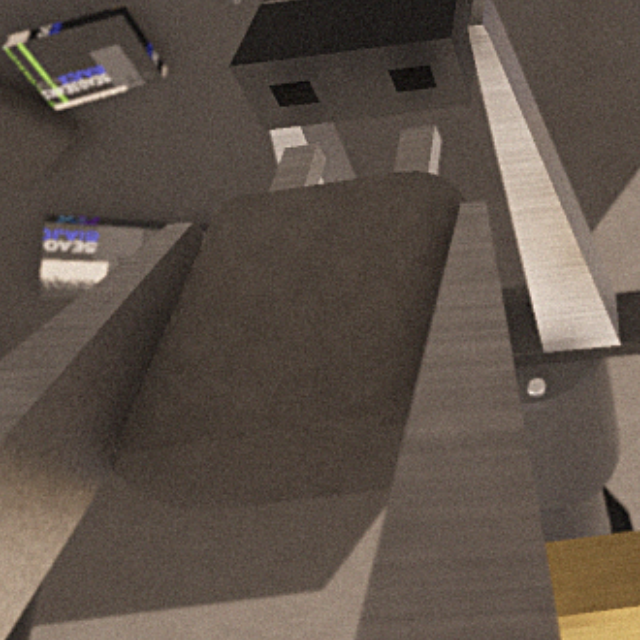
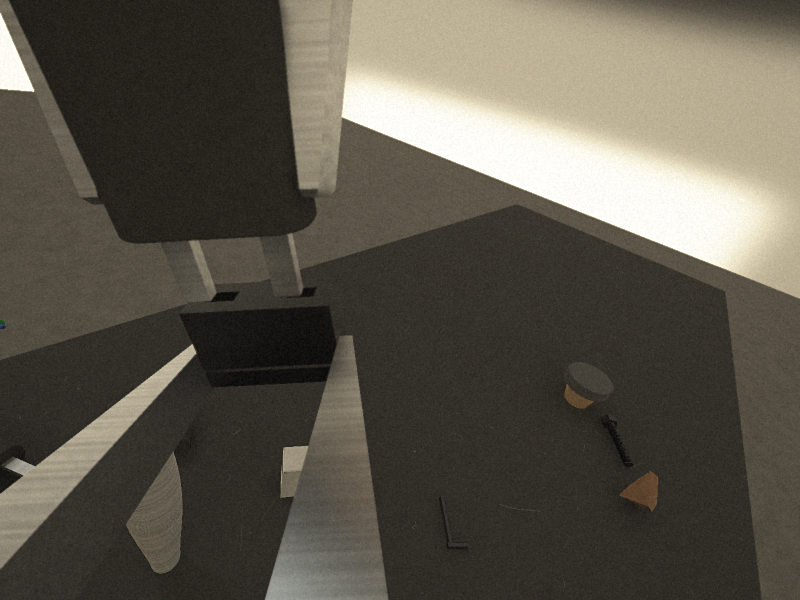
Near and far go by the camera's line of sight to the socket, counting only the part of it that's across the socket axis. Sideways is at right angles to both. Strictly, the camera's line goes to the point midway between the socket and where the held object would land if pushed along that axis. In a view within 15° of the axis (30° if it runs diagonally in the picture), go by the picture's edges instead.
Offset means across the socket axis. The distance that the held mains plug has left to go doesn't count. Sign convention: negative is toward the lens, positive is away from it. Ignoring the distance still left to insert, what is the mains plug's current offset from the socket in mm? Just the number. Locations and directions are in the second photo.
-8
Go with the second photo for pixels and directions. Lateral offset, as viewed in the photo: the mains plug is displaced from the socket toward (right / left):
Left
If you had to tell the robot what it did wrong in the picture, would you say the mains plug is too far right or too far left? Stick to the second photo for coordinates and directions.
I'd say it's too far left.
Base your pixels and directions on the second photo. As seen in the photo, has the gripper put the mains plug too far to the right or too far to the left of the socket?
It has put it too far to the left.
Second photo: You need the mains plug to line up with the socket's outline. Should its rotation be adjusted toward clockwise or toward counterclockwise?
It should be adjusted toward clockwise.
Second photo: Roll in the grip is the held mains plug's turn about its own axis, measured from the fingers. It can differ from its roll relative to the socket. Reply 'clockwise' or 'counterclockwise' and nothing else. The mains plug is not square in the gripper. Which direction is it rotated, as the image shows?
counterclockwise
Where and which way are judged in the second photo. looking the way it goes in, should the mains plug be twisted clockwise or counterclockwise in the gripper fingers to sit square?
clockwise
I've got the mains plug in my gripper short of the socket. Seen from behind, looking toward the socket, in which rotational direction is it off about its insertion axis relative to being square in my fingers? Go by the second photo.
Counter-clockwise
